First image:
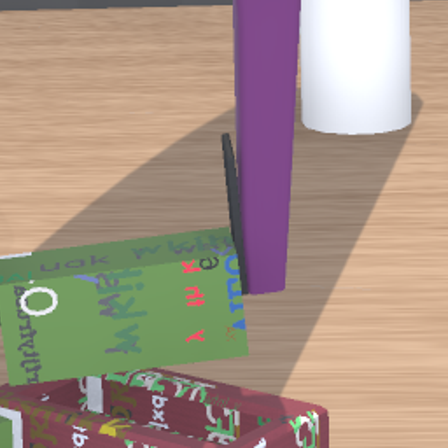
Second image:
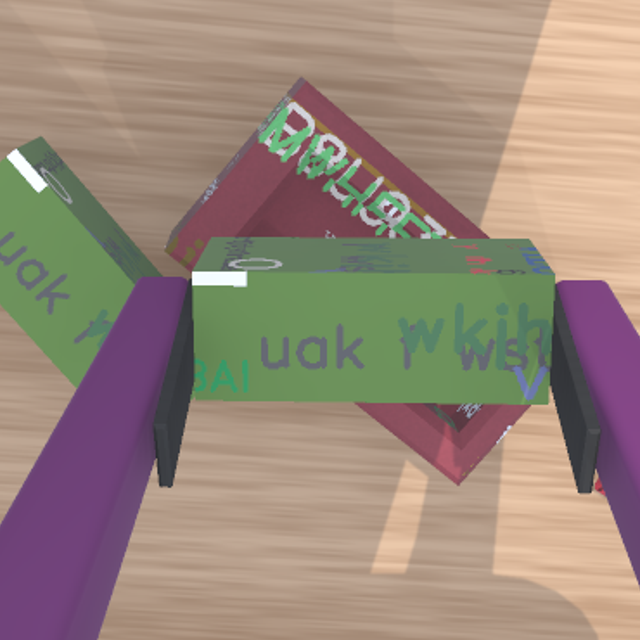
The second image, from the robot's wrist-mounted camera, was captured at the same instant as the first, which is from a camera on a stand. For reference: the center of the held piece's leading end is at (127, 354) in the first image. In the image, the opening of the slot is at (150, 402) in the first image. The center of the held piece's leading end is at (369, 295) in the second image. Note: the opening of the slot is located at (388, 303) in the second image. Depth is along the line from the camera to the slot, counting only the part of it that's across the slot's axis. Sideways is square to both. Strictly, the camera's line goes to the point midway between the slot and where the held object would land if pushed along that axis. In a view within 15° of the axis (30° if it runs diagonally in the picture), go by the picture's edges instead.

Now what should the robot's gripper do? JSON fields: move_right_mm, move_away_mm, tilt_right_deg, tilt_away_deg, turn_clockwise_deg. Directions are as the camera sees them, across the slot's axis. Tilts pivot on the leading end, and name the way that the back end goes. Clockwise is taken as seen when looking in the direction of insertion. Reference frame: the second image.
{"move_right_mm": 2.5, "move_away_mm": 5.8, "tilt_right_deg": 6, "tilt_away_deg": 1, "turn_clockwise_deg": 40}
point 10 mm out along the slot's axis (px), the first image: (148, 361)
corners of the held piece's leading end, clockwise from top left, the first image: (10, 353), (240, 324), (249, 355), (9, 386)
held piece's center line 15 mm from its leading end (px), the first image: (119, 294)
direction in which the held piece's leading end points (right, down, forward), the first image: [0.13, 0.97, 0.21]
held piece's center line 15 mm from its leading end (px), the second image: (370, 320)
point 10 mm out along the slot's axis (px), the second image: (395, 317)
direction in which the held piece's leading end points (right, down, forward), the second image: [0.03, -0.22, 0.97]
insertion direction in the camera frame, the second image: [-0.06, -0.19, 0.98]
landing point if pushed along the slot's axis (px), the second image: (362, 282)
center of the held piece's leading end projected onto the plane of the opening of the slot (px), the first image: (128, 397)
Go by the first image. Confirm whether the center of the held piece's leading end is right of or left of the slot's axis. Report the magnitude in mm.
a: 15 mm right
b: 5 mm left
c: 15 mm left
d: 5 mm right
b
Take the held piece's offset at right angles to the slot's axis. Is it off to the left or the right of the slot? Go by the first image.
left
